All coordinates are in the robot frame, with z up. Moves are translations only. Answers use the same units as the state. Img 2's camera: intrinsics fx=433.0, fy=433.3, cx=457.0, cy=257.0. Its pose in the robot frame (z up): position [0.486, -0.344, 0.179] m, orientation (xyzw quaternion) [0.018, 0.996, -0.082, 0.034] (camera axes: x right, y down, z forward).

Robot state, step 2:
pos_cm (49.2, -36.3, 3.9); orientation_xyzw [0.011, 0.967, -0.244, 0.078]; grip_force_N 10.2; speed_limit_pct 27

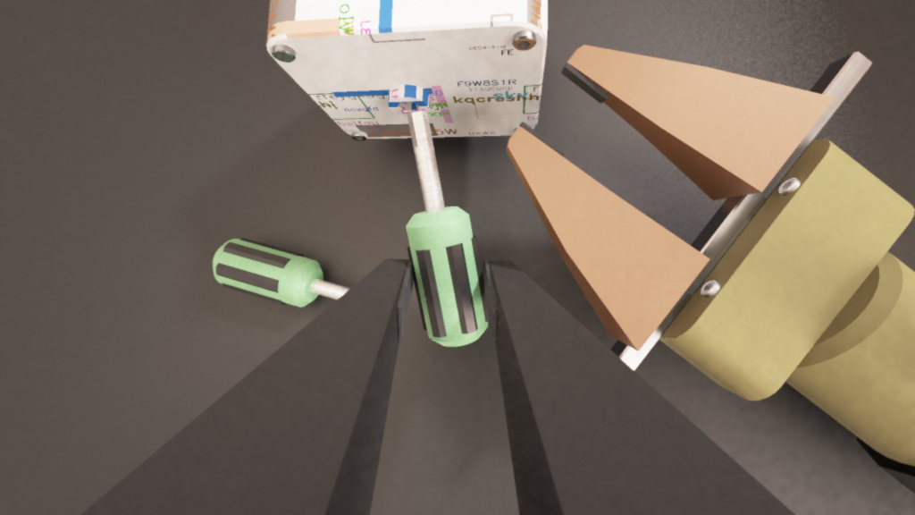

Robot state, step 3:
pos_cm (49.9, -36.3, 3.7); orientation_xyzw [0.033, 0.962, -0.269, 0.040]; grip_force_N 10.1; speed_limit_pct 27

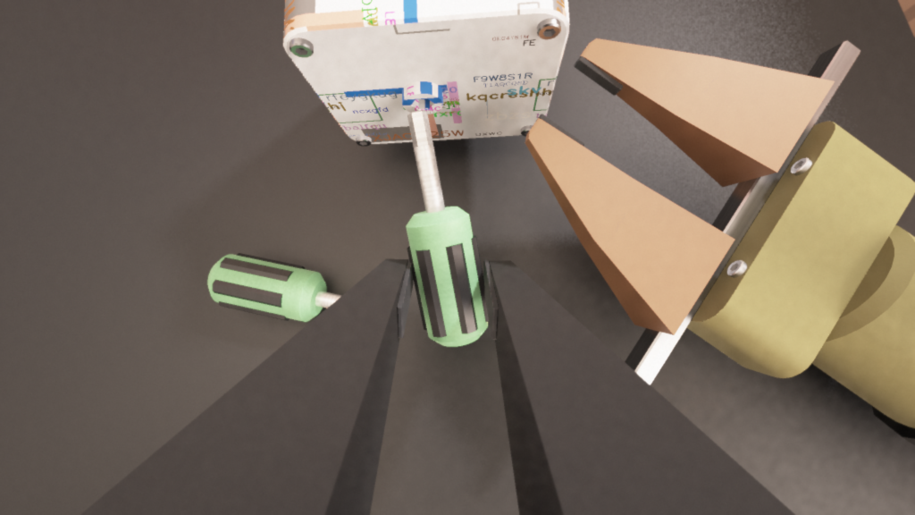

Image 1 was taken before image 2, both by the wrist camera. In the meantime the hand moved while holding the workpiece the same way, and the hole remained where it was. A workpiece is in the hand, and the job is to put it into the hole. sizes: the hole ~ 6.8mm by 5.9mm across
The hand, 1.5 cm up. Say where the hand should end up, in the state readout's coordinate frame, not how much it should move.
(49.9, -36.3, 5.2)
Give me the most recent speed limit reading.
27%
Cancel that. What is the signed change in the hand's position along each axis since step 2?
(0.7, 0.0, -0.2)
